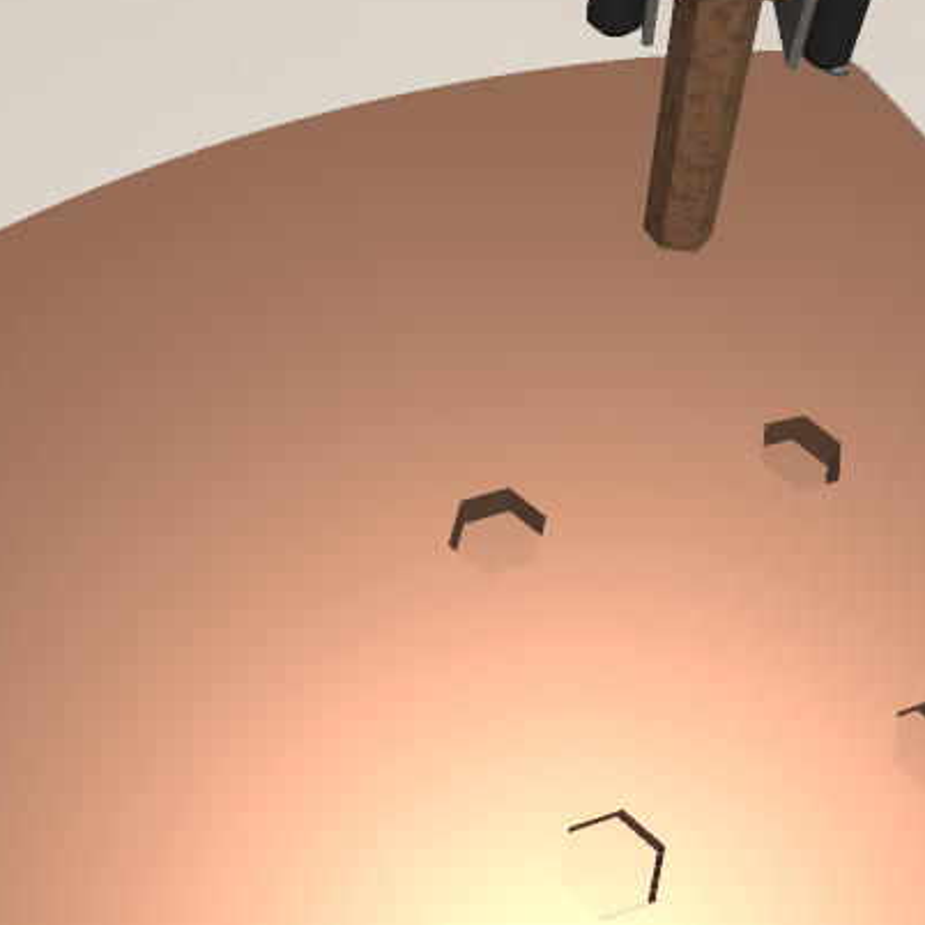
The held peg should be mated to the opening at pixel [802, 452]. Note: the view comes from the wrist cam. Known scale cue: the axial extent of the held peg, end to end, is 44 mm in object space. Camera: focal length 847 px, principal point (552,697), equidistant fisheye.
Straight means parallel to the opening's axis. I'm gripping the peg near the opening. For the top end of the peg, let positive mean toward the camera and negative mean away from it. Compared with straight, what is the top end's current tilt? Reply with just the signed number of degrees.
-2
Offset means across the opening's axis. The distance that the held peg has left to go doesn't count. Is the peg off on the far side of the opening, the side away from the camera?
Yes
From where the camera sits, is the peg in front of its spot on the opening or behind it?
behind
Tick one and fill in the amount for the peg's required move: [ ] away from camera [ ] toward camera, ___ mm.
Toward camera, 22.4 mm
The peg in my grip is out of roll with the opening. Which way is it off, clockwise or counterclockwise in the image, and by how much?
Clockwise, by 23°.
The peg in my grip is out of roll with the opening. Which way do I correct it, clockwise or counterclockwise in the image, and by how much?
Counterclockwise, by 23°.
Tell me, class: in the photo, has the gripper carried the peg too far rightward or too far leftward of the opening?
It has carried it too far leftward.
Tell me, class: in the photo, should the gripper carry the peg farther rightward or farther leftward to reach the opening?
It should carry it farther rightward.
